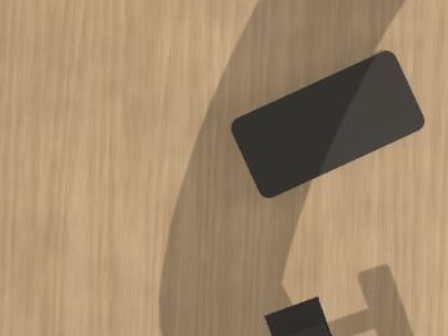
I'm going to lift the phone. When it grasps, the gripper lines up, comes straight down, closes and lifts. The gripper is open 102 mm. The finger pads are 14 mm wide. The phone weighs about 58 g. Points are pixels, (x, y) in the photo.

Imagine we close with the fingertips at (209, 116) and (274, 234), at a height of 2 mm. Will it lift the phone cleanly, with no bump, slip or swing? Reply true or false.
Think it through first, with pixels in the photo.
Way in: clear.
The fingers overlap it by 6 mm from their tips.
They only catch its edge, so the first finger pushes it aside.
Answer: false
